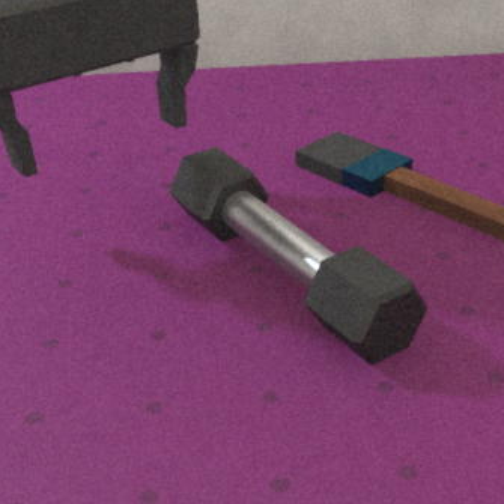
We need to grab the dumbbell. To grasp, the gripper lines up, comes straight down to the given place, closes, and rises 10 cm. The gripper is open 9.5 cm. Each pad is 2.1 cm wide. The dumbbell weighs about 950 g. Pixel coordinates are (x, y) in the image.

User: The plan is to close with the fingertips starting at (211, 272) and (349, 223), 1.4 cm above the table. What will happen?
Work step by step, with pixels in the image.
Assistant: Way in: clear.
The fingers overlap it by 1.9 cm from their tips.
Width at the pads: 2.4 cm
Once gripped, the pads press on it head-on.
Weight: about 950 g
Center of mass: (284, 243), 0.7 cm horizontally from the middle of where it's gripped
The pads can hold that.
Answer: It's held firmly, and lifts cleanly.
